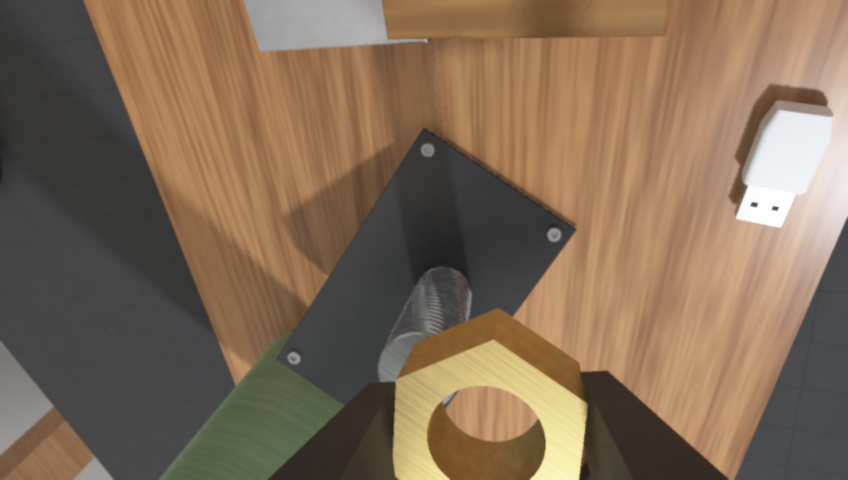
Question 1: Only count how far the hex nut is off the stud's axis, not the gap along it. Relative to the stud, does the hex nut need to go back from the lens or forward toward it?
Back from the lens, 4 mm.
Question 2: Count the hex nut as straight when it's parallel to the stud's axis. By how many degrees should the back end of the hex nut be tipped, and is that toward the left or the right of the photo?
3°, toward the right.
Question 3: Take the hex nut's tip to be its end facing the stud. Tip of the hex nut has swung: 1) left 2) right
2
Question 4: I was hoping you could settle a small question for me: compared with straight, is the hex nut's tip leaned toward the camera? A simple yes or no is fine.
Yes
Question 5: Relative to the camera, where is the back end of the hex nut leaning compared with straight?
Away from the camera
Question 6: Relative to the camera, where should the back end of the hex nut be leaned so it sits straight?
Toward the camera
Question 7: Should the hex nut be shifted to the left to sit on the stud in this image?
Yes
